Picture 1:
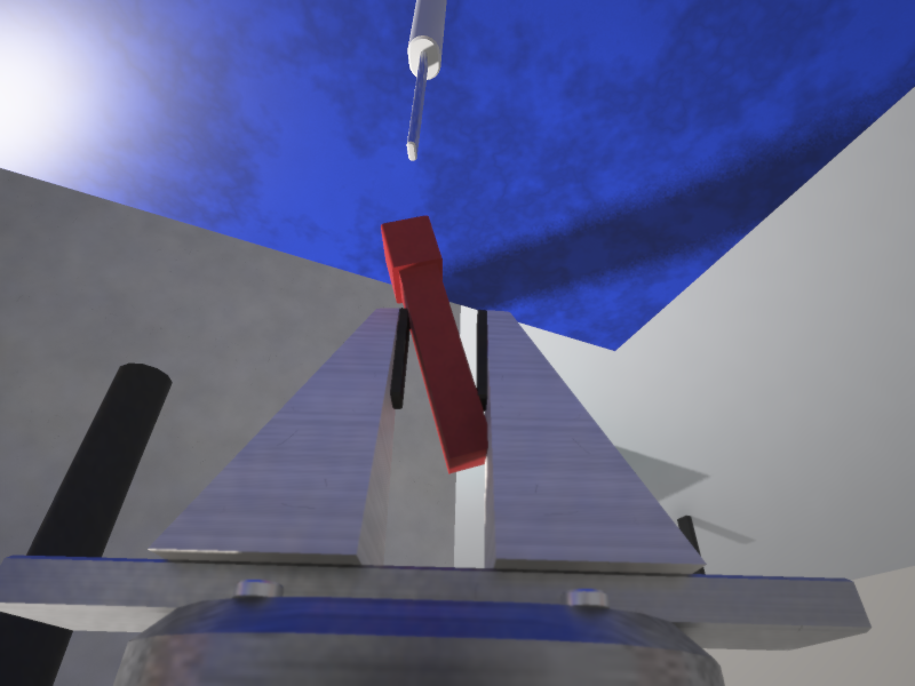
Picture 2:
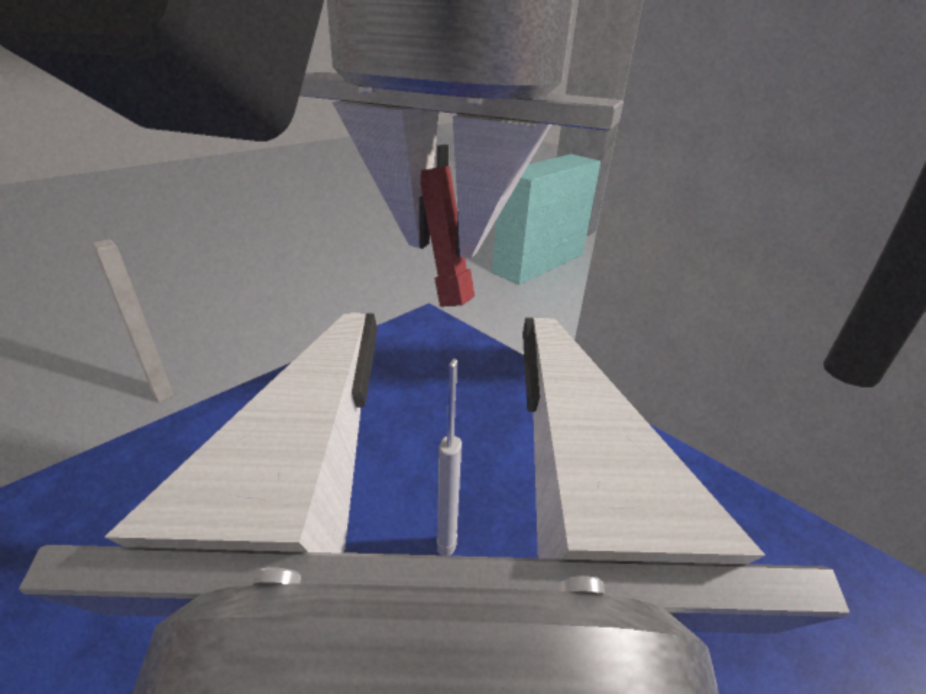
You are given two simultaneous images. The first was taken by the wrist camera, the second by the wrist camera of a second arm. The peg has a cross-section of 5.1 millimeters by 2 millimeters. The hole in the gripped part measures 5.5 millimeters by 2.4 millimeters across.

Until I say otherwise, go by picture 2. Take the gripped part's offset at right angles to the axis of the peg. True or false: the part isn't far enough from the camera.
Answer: False
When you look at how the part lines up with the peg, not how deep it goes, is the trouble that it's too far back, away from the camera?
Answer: Yes
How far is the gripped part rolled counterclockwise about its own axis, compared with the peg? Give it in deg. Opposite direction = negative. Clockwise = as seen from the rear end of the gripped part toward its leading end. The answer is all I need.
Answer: -4
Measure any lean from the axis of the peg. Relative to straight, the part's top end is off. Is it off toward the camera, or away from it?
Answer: away
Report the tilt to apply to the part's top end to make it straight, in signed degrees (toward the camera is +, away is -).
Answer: +16°
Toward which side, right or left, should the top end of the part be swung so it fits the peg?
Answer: right
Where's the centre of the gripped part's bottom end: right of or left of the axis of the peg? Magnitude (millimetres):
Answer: right, 1 mm
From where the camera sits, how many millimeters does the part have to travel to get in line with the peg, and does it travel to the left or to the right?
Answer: 1 mm, to the left
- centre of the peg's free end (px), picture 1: (411, 152)
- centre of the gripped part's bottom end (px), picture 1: (406, 238)
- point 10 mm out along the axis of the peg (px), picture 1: (408, 178)
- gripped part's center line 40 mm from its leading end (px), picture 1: (457, 415)
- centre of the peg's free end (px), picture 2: (453, 362)
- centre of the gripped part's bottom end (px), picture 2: (457, 301)
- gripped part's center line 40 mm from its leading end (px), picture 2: (438, 192)
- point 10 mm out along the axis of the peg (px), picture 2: (454, 341)
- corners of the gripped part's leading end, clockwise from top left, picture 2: (438, 307), (453, 298), (475, 296), (462, 305)
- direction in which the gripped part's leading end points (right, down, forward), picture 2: [0.17, 0.94, 0.31]
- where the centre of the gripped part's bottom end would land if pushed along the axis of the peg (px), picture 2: (455, 356)
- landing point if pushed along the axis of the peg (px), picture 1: (415, 166)
